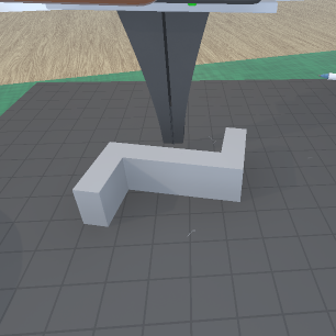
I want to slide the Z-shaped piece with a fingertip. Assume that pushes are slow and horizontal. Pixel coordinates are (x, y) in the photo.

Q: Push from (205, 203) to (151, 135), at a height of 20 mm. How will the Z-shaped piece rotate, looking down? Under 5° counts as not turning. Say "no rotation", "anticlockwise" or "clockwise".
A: anticlockwise
